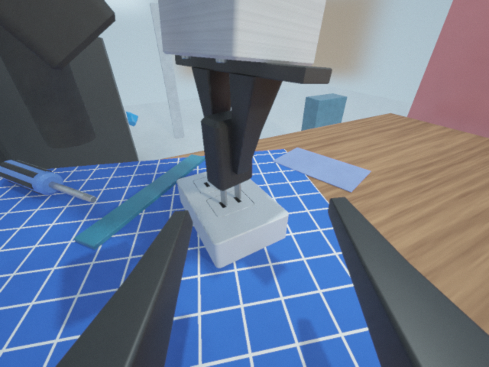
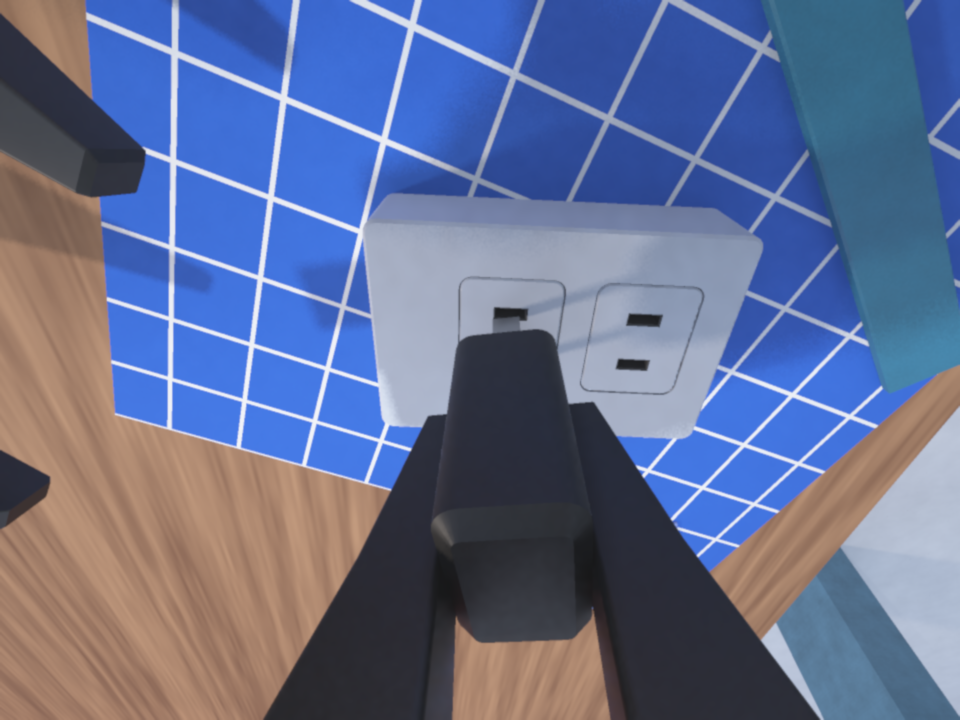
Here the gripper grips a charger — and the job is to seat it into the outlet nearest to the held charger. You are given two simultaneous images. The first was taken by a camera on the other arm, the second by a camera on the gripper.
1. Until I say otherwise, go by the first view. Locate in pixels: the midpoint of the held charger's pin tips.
[231, 200]

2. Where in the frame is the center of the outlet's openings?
[230, 202]

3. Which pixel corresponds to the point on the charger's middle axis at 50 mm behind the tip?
[228, 137]

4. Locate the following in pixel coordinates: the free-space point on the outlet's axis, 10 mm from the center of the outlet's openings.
[229, 191]

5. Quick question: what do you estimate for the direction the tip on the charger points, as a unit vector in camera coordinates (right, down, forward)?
[0.01, 0.83, 0.55]

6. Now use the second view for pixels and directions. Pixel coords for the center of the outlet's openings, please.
[508, 337]

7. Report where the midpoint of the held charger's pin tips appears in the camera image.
[508, 342]

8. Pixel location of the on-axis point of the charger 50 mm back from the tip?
[515, 507]

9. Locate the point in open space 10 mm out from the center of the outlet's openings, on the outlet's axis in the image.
[509, 359]

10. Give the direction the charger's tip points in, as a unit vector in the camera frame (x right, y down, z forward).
[0.02, -0.56, 0.83]

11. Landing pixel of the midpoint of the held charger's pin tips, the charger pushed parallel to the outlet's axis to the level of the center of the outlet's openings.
[508, 340]

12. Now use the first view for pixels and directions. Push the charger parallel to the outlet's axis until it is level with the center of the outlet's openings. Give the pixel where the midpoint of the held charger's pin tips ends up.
[231, 201]

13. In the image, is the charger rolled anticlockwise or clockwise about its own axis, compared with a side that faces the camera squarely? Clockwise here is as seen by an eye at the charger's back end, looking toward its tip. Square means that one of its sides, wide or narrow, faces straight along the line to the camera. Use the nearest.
anticlockwise

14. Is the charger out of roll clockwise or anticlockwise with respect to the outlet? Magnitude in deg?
anticlockwise, 9°

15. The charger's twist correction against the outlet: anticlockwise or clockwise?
The twist correction is clockwise.

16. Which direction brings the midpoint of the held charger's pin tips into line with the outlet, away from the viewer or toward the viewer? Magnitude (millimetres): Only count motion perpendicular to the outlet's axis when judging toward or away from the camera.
0 mm
